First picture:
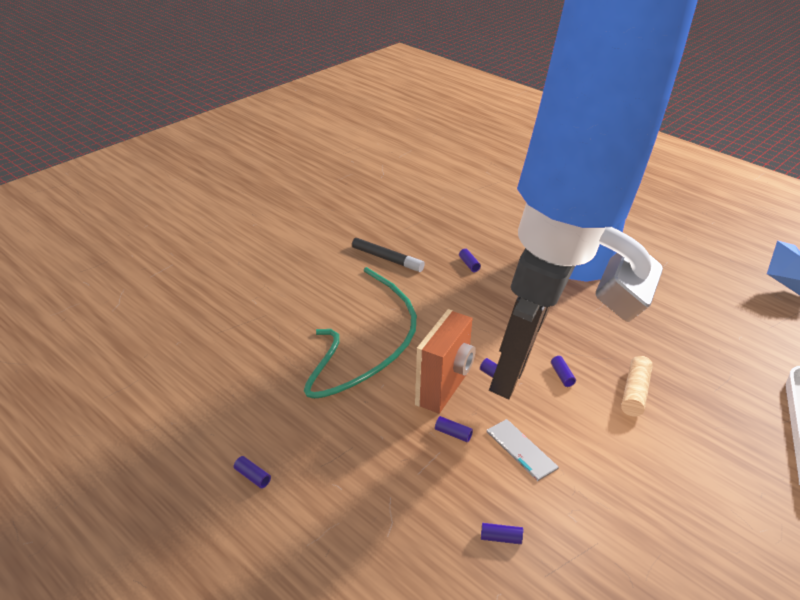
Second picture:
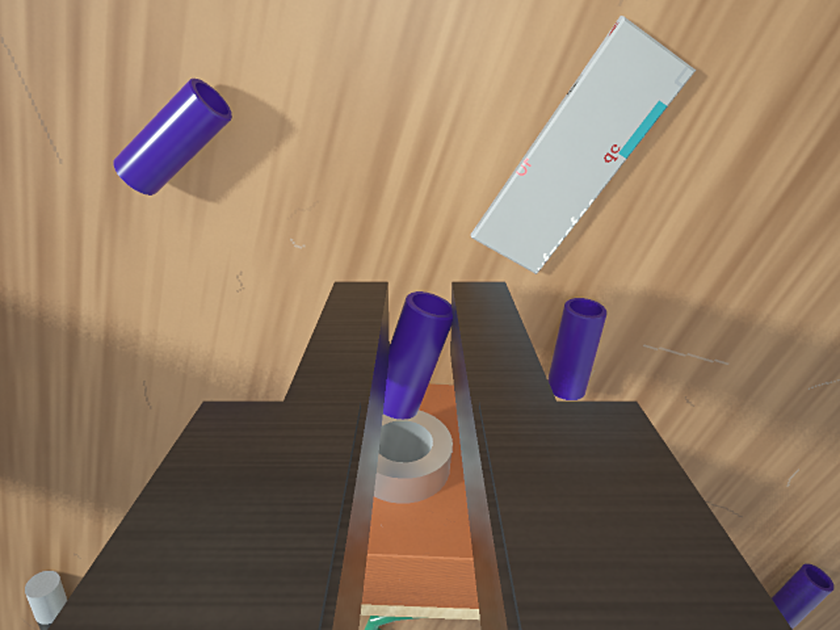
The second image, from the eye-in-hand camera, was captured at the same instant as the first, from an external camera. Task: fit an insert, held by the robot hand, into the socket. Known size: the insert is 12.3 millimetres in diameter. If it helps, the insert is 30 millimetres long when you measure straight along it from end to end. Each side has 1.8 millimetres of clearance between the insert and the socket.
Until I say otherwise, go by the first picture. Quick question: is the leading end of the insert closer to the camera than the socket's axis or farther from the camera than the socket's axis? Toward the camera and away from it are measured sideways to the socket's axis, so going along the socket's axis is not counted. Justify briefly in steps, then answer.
The first picture: tip at (483, 364), socket at (469, 361)
The second picture: tip at (395, 403), socket at (403, 440)
Let g be the gap along the axis, d the offset away from the first picture's camera, and s the offset downward in the first picture
s ≈ -1.7 mm
In the first picture it looks 12.7 mm out along the axis: 0.96 g + 0.27 d = 12.7
In the second picture it looks -2.6 mm across the axis (right is positive): -0.73 d + 0.68 s = -2.6
Solving: g = 12.7 mm, d = 2.0 mm
Answer: farther
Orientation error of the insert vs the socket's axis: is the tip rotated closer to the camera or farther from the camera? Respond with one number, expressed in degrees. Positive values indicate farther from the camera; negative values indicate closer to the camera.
8
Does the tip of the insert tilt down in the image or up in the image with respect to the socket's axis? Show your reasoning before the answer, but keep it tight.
Tip at (483, 364)
10 mm back along its center line: (493, 370)
If it were straight, that would be at (494, 368)
The difference has a component of 2.4 px down in the image
At about 1.17 px/mm, that's 2.4 / 1.17 = 2.1 mm
Its back end leans asin(2.1 / 10) = 12° that way, so its tip points up in the image
Answer: up
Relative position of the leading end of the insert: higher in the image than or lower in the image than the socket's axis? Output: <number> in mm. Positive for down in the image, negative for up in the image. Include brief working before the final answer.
Tip at (483, 364), socket at (469, 361)
Gap along the axis ≈ 12.6 mm
Pushed straight in, it lands at (470, 359)
Its miss has a component of 2.0 px up in the image
Scale that way ≈ 1.16 px/mm
Offset = 2.0 / 1.16 = 1.7 mm
Answer: -1.7
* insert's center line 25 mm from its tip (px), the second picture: (425, 321)
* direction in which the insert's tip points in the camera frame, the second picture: [-0.30, 0.84, 0.45]
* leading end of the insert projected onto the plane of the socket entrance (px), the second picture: (393, 439)
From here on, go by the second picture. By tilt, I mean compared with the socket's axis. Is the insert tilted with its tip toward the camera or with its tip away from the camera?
It's tilted 3° with its tip toward the camera.
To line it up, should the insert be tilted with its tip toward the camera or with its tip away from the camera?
Tilt it 3° with its tip away from the camera.
